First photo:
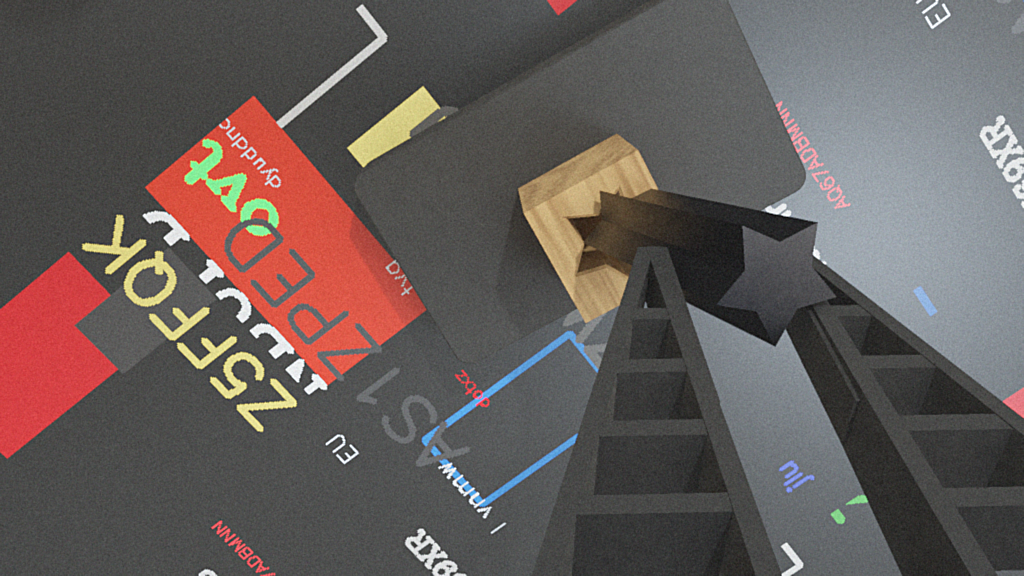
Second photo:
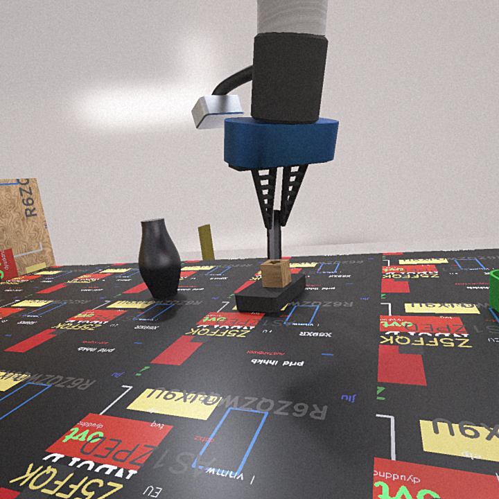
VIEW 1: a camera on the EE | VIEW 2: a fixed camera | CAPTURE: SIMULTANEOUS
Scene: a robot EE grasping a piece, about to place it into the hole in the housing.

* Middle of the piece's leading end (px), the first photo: (625,226)
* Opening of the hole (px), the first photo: (611,239)
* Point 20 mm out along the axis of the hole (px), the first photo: (627,266)
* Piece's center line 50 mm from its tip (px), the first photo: (748,269)
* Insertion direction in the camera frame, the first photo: [-0.03, -0.28, 0.96]
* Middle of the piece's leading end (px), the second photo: (274,259)
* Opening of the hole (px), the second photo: (274,262)
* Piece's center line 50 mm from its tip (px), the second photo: (273,216)
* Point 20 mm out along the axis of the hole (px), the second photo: (272,245)
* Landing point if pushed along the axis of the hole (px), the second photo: (274,261)
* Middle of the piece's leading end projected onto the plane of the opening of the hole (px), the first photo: (622,223)
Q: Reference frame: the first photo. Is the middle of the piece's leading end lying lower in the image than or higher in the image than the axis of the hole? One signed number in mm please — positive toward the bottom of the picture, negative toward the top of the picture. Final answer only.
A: -3.1
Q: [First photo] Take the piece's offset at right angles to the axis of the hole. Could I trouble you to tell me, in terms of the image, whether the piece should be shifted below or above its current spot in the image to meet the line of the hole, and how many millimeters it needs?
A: Below, 3.1 mm
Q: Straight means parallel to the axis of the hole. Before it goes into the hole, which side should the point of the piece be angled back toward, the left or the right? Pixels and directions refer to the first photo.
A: It should be angled back toward the right.
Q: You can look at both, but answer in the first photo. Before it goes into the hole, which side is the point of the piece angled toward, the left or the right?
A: It's angled toward the left.
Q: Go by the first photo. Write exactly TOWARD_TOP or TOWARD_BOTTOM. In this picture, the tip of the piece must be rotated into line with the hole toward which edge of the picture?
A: TOWARD_TOP
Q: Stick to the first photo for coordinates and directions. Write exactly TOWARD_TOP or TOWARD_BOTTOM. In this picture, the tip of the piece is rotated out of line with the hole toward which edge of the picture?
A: TOWARD_BOTTOM
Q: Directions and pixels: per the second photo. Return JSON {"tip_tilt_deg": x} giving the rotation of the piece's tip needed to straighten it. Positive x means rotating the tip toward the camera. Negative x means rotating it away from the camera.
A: {"tip_tilt_deg": -11}
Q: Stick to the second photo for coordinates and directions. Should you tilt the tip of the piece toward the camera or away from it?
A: away
